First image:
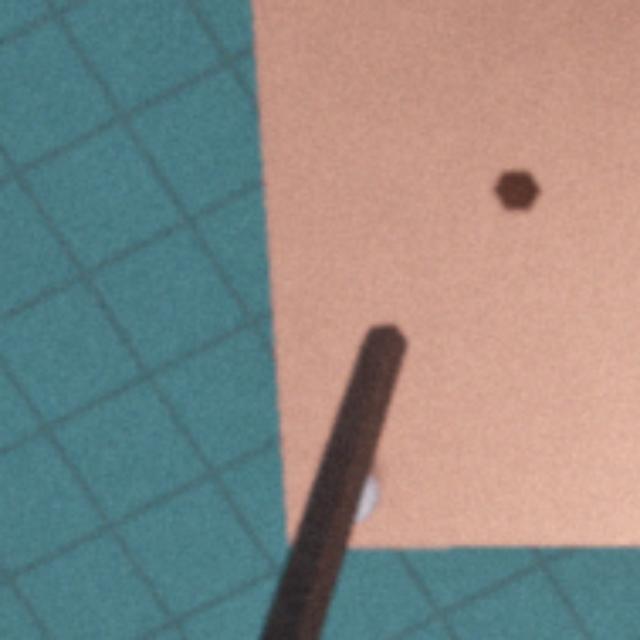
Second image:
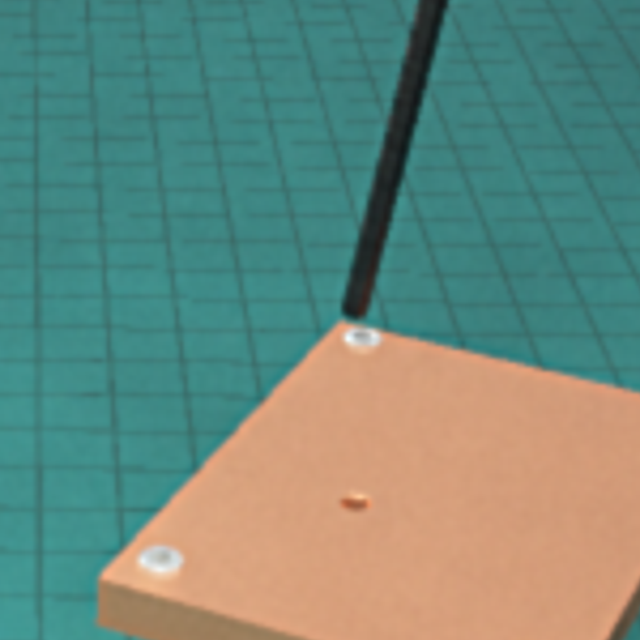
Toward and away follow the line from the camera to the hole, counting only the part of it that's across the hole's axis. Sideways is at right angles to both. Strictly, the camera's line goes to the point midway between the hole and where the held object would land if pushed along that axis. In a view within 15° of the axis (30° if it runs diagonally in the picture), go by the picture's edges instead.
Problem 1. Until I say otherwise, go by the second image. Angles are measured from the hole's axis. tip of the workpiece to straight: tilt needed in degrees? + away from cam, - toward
-2°

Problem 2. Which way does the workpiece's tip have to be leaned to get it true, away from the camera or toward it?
Toward

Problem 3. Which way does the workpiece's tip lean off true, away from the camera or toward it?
Away

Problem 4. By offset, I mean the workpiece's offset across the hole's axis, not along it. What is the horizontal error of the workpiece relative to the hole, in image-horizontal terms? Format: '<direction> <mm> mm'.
left 2.7 mm

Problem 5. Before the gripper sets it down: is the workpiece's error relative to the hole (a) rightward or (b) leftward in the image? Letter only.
b

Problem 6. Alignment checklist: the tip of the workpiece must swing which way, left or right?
right

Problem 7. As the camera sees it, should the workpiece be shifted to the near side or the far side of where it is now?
the near side
